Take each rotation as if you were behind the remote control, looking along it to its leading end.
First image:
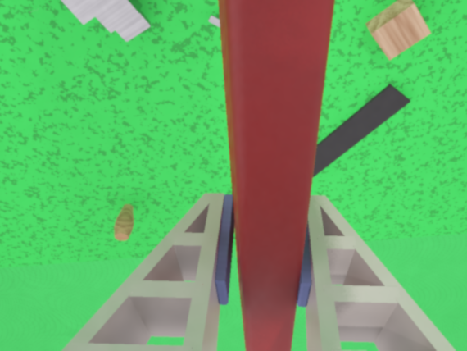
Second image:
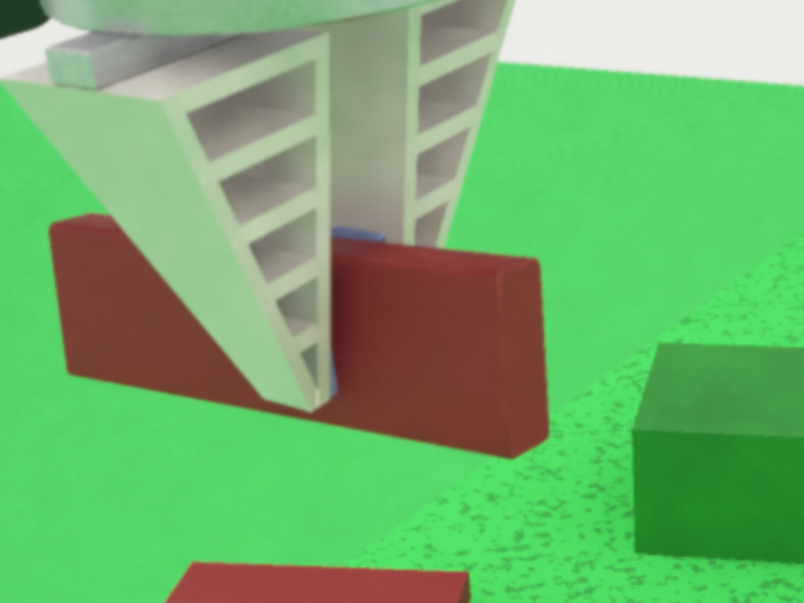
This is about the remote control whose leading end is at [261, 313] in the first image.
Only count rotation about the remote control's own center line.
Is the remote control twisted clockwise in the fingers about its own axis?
no
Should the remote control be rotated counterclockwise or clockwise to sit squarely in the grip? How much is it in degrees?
9 degrees clockwise
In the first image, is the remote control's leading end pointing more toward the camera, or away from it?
away
